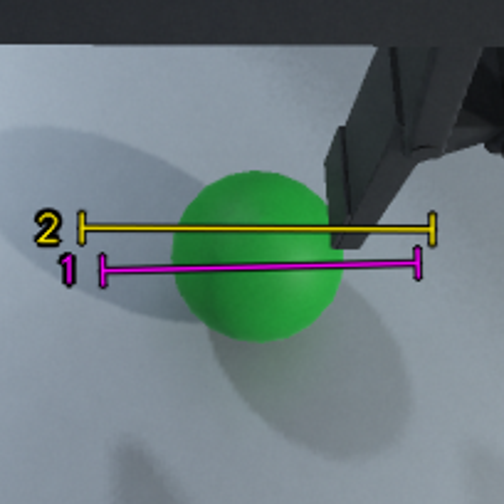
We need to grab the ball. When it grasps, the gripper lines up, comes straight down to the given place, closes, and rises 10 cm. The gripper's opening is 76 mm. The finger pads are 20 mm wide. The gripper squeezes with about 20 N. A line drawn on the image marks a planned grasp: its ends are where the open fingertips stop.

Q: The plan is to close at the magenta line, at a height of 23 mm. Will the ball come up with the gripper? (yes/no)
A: yes
